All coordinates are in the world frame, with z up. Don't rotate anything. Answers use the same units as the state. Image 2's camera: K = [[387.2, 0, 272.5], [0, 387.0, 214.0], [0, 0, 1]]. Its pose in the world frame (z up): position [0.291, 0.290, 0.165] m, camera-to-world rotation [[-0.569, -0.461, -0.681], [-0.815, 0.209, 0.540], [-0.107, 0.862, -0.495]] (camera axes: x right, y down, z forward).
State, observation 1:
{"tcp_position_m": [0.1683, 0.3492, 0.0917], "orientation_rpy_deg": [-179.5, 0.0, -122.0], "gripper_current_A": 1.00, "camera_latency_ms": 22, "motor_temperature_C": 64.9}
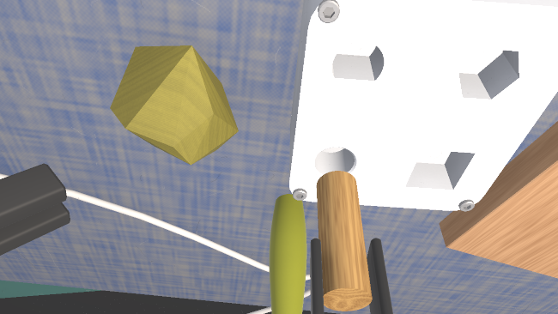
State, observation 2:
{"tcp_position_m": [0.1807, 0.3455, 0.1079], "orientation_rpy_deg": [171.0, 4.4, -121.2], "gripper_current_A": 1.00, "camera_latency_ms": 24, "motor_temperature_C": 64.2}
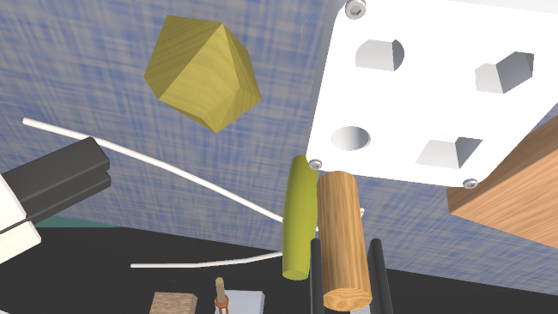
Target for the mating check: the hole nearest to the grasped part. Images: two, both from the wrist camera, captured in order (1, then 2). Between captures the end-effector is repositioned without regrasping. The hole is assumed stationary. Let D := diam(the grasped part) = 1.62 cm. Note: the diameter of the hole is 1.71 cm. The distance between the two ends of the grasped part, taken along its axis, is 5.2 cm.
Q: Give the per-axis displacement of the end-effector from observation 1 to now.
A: [0.0124, -0.0037, 0.0162]
